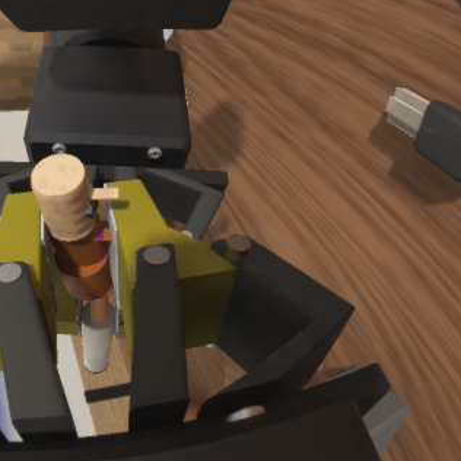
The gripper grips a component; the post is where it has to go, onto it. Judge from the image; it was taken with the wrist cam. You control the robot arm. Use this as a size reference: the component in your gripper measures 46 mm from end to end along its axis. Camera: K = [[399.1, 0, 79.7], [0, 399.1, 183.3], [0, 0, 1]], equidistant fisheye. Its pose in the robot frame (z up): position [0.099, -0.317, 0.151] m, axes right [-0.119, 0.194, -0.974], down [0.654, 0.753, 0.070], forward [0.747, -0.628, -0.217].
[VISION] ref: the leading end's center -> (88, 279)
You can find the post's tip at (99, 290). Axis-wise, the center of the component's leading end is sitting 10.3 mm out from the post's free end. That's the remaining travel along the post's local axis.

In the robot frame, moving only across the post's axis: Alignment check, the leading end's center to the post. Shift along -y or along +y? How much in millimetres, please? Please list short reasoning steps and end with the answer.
Move right ≈ 3.2 mm, along [-0.14, 0.23, -0.96]
Move to the far side ≈ 1.3 mm, along [-0.03, -0.97, -0.23]
y: 3.2 × 0.23 + 1.3 × -0.97 = -0.5 mm
Answer: 0.5 mm -y

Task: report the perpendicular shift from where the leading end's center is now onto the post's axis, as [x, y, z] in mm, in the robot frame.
[-0.5, -0.5, -3.4]

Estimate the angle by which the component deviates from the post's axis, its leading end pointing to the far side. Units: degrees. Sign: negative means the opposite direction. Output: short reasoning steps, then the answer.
Leading end at (88, 279)
30 mm back along its center line: (71, 221)
If it were straight, that would be at (88, 218)
The difference has a component of 2.7 px to the near side
At about 3.83 px/mm, that's 2.7 / 3.83 = 0.7 mm
Its rear end leans asin(0.7 / 30) = 1° that way, so its leading end points to the far side
Answer: 1

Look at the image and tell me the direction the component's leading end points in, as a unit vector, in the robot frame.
[0.96, 0.00, -0.26]

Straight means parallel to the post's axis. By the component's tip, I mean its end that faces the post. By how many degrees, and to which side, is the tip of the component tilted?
7° to the right

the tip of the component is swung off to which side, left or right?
right

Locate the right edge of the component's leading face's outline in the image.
(112, 278)

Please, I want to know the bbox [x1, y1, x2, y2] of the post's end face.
[90, 281, 109, 299]

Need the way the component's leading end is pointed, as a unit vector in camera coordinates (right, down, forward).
[0.14, 0.62, 0.78]

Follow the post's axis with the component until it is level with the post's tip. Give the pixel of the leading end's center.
(89, 293)

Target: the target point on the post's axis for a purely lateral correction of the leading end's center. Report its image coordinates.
(100, 275)
